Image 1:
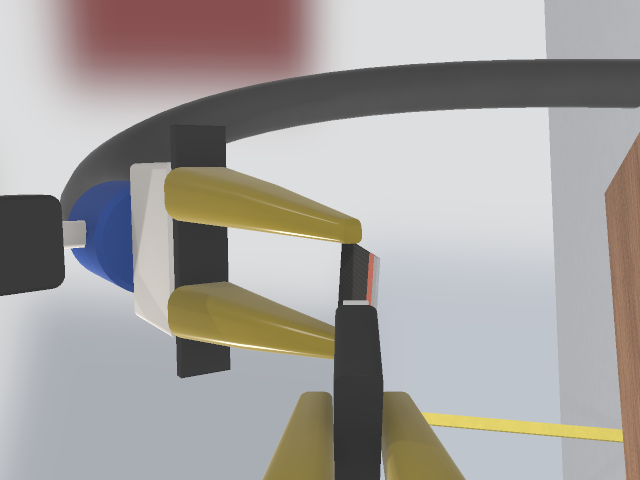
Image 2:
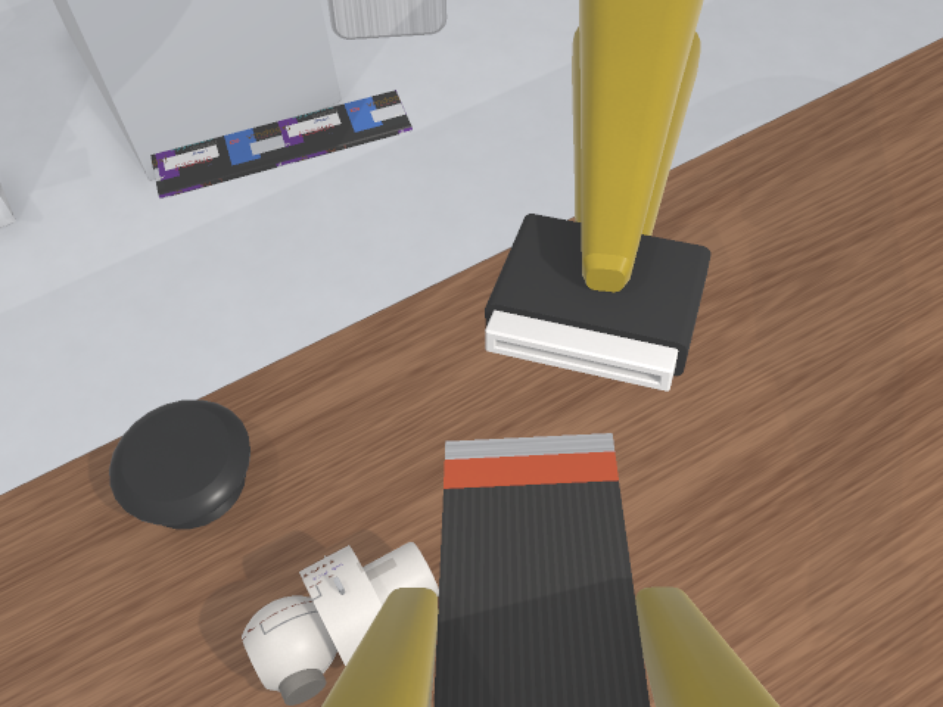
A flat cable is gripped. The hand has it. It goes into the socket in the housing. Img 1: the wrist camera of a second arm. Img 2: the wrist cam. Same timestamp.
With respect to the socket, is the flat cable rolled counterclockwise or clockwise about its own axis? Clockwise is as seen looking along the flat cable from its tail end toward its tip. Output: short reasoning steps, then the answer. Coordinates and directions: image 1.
Across its tip, its midline runs from (371, 369) to (378, 260)
Matched to the socket, that would run from (375, 369) to (374, 260)
So it's rolled about 4° counterclockwise
So: counterclockwise
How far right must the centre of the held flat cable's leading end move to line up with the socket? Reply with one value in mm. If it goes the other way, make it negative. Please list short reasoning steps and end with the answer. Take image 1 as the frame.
Tip at (375, 315), socket at (354, 363)
Gap along the axis ≈ 13.7 mm
Pushed straight in, it lands at (377, 347)
Its miss has a component of 23.9 px right
Scale that way ≈ 4.7 px/mm
Offset = 23.9 / 4.7 = 5.1 mm
So: -5.1
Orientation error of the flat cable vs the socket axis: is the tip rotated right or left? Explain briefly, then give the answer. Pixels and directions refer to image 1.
Tip at (375, 315)
50 mm back along its center line: (342, 280)
If it were straight, that would be at (368, 231)
The difference has a component of 28.0 px left
At about 3.32 px/mm, that's 28.0 / 3.32 = 8.4 mm
Its tail end leans asin(8.4 / 50) = 10° that way, so its tip points right
So: right
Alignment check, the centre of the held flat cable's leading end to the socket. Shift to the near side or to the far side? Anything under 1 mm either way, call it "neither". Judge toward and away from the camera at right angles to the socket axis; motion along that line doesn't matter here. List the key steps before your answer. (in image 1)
Image 1: tip at (375, 315), socket at (354, 363)
Image 2: tip at (528, 438), socket at (575, 361)
Let g be the gap along the axis, d the offset away from image 1's camera, and s the offset to the right in image 1
s ≈ 5.1 mm
In image 1 it looks 10.8 mm out along the axis: 0.56 g - 0.83 d + 0.03 s = 10.8
In image 2 it looks 14.0 mm out along the axis: 0.76 g - 0.06 d + 0.64 s = 14.0
Solving: g = 13.9 mm, d = -3.5 mm
So: far side
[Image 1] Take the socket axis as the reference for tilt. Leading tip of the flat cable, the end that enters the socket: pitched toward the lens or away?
Toward the lens
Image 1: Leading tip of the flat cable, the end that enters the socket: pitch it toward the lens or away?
Away
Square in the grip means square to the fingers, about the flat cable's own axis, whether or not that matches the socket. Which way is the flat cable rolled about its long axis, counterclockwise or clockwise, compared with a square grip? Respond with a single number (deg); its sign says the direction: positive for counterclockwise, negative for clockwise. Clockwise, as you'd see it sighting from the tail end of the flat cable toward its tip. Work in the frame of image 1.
4
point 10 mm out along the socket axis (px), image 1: (354, 338)
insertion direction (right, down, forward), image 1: [-0.03, 0.39, -0.92]
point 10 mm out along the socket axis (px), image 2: (560, 407)
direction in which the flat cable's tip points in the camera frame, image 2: [0.01, -0.64, 0.77]
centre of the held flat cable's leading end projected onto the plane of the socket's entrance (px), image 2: (550, 375)
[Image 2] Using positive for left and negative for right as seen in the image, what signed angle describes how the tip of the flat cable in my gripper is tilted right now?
16°
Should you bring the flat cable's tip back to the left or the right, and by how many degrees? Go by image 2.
The right, 16°
